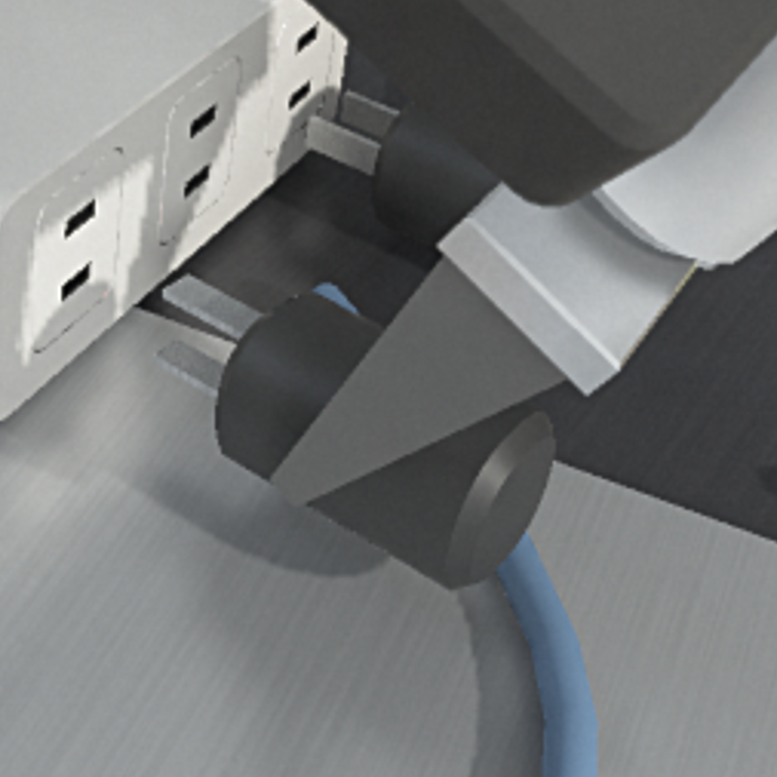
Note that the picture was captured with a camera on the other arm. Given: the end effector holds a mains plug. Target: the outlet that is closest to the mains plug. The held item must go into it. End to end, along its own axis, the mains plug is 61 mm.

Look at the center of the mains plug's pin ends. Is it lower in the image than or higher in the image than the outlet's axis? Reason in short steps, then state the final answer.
Tip at x=168, y=317, outlet at x=78, y=250
Gap along the axis ≈ 18.9 mm
Pushed straight in, it lands at x=71, y=272
Its miss has a component of 22.8 px toward the bottom of the picture
Scale that way ≈ 6.12 px/mm
Offset = 22.8 / 6.12 = 3.7 mm
So: lower
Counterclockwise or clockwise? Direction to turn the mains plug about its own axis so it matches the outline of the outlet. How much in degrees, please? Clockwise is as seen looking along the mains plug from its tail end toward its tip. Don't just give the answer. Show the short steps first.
Across its tip, its midline runs from x=163, y=353 to x=174, y=281
Matched to the outlet, that would run from x=165, y=352 to x=172, y=282
So it's rolled about 3° clockwise
So: counterclockwise, 3 degrees
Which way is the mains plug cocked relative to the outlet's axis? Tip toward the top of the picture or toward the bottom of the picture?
up
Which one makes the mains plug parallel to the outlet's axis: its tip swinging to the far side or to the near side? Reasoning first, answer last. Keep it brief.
Tip at x=168, y=317
50 mm back along its center line: x=443, y=470
If it were straight, that would be at x=459, y=452
The difference has a component of 5.5 px to the near side
At about 1.59 px/mm, that's 5.5 / 1.59 = 3.5 mm
Its tail end leans asin(3.5 / 50) = 4° that way, so its tip points to the far side
So: near side
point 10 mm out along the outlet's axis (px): x=129, y=273
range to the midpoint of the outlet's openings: 29.5 cm
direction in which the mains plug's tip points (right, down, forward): [-0.75, -0.38, 0.55]
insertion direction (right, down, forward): [-0.81, -0.34, 0.48]
